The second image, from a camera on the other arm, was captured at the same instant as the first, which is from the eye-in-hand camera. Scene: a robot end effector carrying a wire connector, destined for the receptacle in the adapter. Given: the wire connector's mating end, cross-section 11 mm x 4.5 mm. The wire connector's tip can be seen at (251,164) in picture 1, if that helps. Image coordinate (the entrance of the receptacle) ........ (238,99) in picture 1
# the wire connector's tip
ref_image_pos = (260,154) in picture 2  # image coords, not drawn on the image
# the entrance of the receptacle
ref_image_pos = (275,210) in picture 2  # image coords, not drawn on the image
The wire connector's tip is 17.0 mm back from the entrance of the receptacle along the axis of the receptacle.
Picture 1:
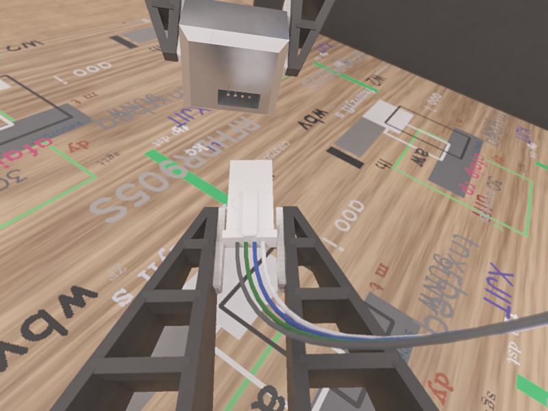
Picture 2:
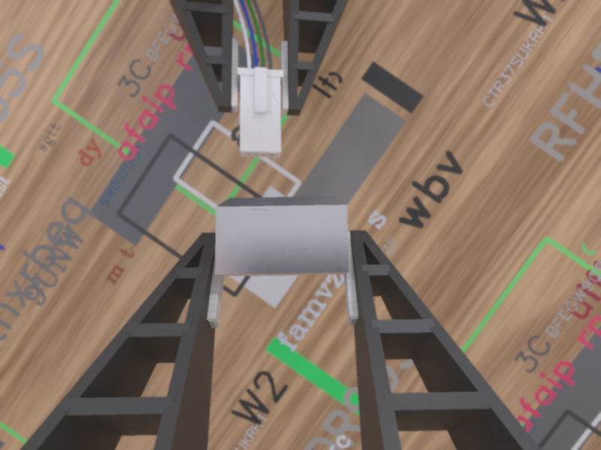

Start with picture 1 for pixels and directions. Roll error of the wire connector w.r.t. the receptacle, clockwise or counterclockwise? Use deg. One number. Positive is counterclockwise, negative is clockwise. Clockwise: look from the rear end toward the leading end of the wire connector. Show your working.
Across its leading end, its midline runs from (231,165) to (271,164)
Matched to the receptacle, that would run from (231,163) to (271,166)
So it's rolled about 8° counterclockwise
Answer: +8

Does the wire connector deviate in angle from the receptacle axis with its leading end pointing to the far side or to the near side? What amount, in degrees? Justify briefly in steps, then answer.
Leading end at (251,164)
20 mm back along its center line: (250,228)
If it were straight, that would be at (250,228)
The difference has a component of 0.0 px to the near side
At about 2.15 px/mm, that's 0.0 / 2.15 = 0.0 mm
Its rear end leans asin(0.0 / 20) = 0° that way
Answer: 0°

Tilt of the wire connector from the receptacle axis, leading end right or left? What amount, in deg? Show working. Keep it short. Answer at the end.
Leading end at (251,164)
20 mm back along its center line: (250,228)
If it were straight, that would be at (250,228)
The difference has a component of 0.0 px right
At about 4.18 px/mm, that's 0.0 / 4.18 = 0.0 mm
Its rear end leans asin(0.0 / 20) = 0° that way
Answer: 0°

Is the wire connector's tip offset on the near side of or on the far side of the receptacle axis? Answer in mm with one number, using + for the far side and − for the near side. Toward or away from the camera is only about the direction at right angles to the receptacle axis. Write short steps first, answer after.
Picture 1: leading end at (251,164), receptacle at (238,99)
Picture 2: leading end at (260,154), receptacle at (275,210)
Let g be the gap along the axis, d the offset away from picture 1's camera, and s the offset to the right in picture 1
s ≈ 4.1 mm
In picture 1 it looks 16.7 mm out along the axis: 0.63 g + 0.77 d - 0.02 s = 16.7
In picture 2 it looks 15.3 mm out along the axis: 0.98 g - 0.18 d = 15.3
Solving: g = 17.1 mm, d = 7.8 mm
Answer: +7.8

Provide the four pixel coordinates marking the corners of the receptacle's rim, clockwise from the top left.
(217,89), (260,94), (258,109), (217,104)

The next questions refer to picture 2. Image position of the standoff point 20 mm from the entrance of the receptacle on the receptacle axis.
(275,133)

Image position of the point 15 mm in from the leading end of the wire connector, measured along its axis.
(260,103)

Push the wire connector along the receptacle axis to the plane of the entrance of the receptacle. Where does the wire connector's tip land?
(260,215)

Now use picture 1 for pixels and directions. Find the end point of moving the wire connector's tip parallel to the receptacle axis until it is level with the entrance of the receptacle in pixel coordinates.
(252,121)

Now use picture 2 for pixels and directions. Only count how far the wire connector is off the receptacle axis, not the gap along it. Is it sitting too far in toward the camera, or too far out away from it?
Too far out away from it

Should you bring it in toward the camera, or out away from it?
In toward the camera

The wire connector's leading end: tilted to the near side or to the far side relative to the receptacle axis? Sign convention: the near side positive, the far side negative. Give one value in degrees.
0
